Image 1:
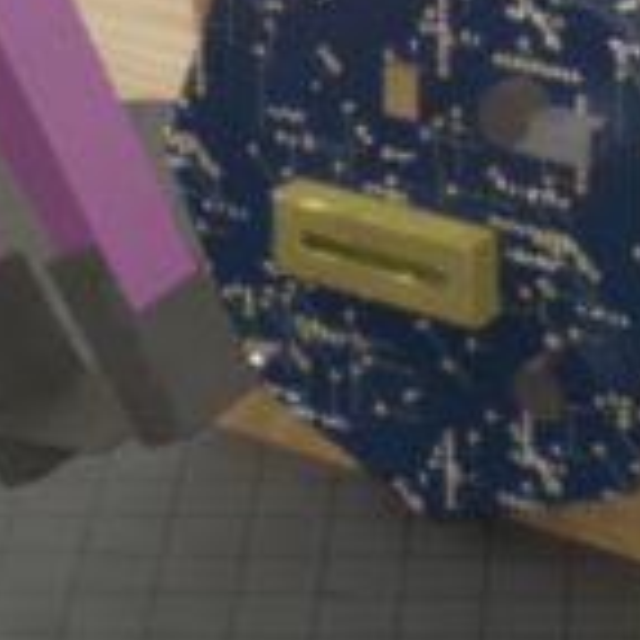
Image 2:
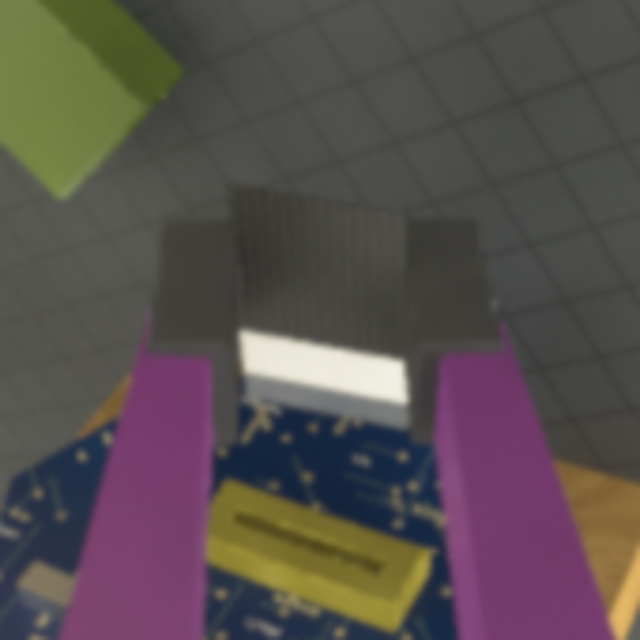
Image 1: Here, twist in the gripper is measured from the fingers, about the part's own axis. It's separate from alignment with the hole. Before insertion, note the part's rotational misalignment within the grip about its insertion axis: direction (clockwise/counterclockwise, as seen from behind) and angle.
Clockwise, 19°
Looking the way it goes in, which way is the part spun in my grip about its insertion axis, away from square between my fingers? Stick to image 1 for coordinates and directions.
Clockwise
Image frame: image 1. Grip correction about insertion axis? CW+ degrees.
-19°
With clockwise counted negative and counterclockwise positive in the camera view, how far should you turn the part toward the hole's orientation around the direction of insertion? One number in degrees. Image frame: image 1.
-9°
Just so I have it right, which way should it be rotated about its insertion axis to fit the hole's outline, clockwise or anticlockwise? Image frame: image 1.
Clockwise
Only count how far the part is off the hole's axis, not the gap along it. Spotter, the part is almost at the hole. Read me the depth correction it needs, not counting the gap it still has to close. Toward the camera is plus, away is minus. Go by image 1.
+3.1 mm
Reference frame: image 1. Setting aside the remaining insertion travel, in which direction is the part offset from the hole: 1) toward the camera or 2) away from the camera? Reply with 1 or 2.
2
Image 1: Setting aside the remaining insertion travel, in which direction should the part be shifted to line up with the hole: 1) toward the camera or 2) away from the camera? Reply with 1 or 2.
1
